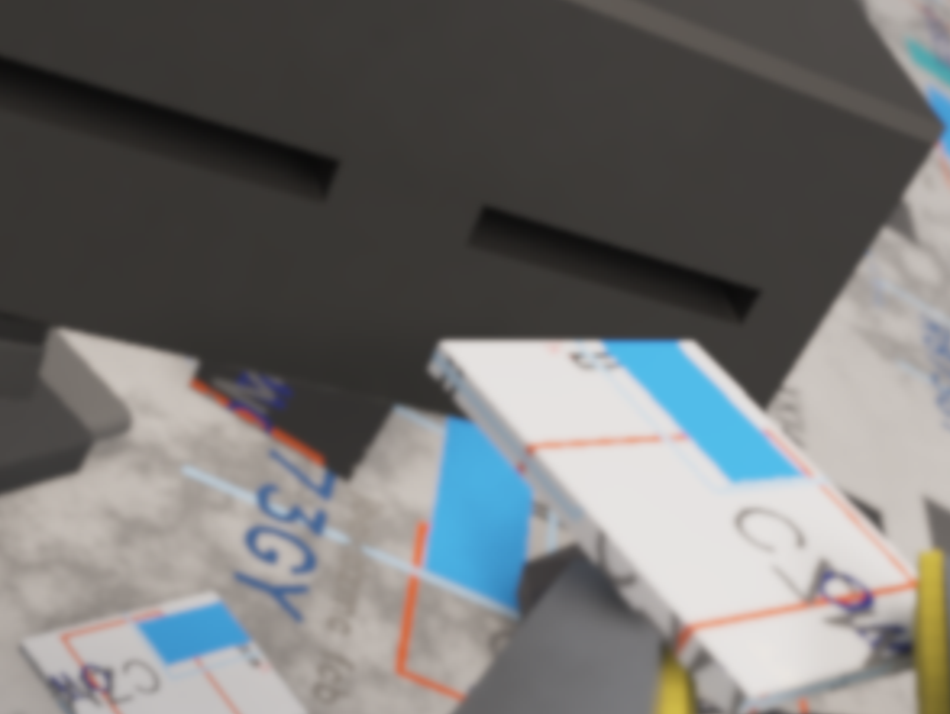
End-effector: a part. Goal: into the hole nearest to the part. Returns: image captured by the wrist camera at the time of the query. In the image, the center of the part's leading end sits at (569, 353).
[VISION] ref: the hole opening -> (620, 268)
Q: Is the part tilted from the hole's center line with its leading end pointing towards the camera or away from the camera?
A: Towards
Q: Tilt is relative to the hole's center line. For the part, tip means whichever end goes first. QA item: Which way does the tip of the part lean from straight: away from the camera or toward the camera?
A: The tip leans 14.3° toward the camera.
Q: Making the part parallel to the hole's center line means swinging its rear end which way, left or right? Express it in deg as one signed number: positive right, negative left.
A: -16.5
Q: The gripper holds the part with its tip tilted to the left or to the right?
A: The tip is tilted to the left.
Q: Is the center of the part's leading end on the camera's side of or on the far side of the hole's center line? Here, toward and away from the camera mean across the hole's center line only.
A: Camera's side
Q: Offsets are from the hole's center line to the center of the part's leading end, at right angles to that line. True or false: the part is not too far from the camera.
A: True
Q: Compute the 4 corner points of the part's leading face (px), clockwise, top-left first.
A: (439, 340), (691, 341), (679, 364), (427, 367)
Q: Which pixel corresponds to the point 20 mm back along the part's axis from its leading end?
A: (746, 546)
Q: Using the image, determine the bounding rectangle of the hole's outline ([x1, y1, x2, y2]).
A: [464, 204, 762, 326]
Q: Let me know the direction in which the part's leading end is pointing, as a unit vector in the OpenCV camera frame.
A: [-0.60, -0.70, 0.38]
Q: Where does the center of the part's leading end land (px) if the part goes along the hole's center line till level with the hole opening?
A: (510, 210)
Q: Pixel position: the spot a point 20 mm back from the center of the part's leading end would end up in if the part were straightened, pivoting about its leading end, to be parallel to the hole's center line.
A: (650, 551)
